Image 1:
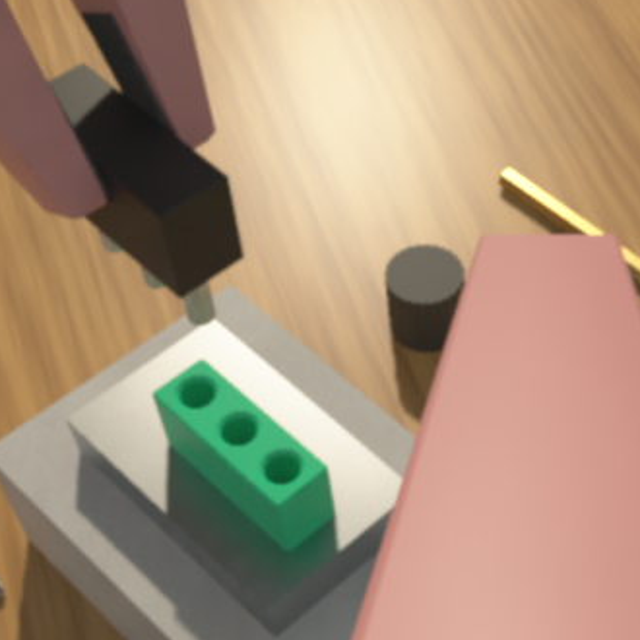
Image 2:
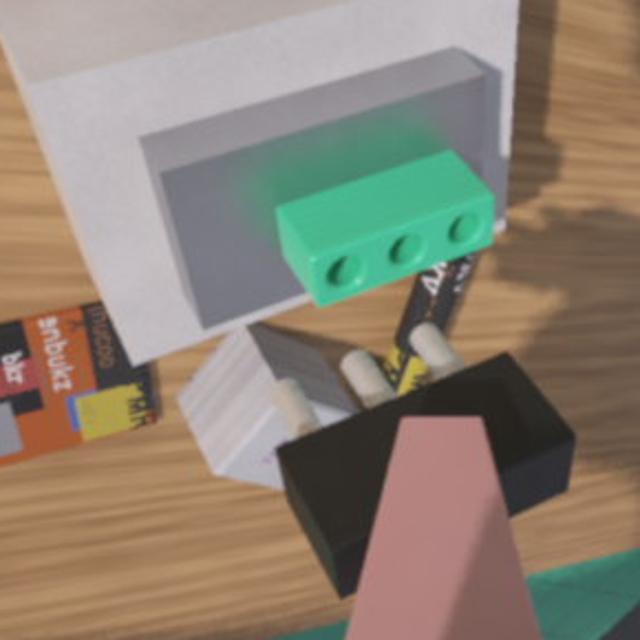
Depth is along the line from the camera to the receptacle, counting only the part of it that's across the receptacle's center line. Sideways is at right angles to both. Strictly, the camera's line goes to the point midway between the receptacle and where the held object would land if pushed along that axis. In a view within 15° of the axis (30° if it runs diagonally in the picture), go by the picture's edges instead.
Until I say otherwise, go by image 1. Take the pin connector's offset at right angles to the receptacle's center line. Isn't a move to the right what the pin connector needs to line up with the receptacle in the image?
Yes

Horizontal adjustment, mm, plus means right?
6 mm

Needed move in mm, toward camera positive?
20 mm

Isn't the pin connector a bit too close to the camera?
No
